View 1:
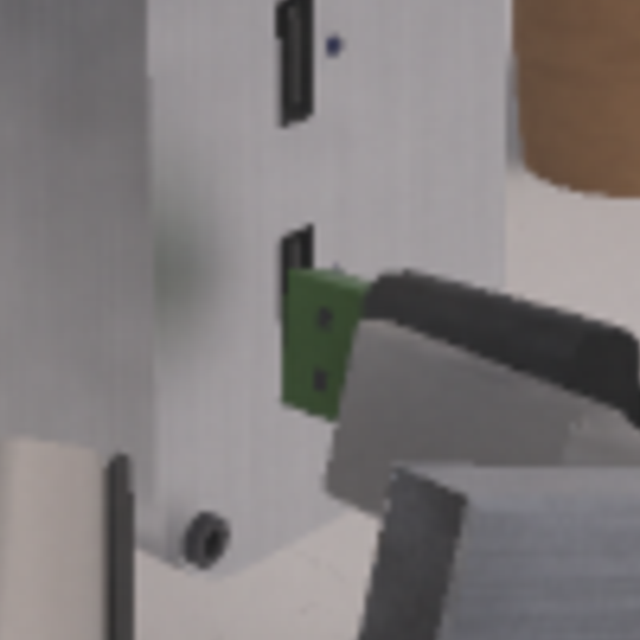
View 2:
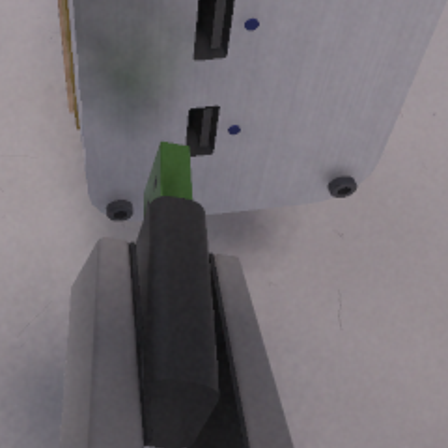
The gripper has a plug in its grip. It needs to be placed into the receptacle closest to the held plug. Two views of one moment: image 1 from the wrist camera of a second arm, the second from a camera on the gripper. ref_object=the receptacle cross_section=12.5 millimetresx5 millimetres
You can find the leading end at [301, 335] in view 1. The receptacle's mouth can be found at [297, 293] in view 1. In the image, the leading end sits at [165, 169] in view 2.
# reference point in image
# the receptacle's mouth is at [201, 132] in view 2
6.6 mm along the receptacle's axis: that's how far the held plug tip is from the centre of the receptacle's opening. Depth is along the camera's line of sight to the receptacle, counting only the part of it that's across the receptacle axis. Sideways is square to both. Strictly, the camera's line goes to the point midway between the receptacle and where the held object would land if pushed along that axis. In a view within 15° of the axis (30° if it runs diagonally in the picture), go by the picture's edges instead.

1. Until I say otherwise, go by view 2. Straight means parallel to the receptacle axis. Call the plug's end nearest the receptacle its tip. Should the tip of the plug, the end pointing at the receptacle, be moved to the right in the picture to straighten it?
No

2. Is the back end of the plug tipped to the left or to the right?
left

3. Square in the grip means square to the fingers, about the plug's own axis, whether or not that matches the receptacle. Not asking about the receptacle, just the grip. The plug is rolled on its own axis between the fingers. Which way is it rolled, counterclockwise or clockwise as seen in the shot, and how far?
Counterclockwise, 7°

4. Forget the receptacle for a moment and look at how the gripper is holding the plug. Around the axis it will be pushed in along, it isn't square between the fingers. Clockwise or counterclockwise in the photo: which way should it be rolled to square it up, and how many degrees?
clockwise, 7 degrees

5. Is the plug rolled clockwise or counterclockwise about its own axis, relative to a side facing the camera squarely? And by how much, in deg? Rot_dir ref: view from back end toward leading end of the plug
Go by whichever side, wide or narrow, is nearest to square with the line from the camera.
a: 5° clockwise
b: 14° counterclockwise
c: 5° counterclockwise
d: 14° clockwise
d

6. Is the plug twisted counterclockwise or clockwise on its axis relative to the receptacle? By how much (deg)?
12° clockwise

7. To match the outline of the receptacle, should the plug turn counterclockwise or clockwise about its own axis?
Counterclockwise

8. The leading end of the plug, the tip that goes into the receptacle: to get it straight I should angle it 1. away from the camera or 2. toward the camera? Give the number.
2

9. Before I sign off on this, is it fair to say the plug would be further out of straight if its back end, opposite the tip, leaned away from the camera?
No
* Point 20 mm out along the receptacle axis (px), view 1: [471, 353]
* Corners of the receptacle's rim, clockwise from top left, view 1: [279, 237], [314, 222], [315, 348], [280, 364]
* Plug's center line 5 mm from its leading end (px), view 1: [337, 346]
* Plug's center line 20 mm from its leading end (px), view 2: [168, 281]
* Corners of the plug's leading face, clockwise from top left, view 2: [160, 139], [190, 145], [171, 197], [143, 192]
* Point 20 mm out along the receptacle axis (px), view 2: [234, 242]
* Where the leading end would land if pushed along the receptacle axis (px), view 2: [158, 136]
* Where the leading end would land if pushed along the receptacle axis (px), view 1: [246, 315]
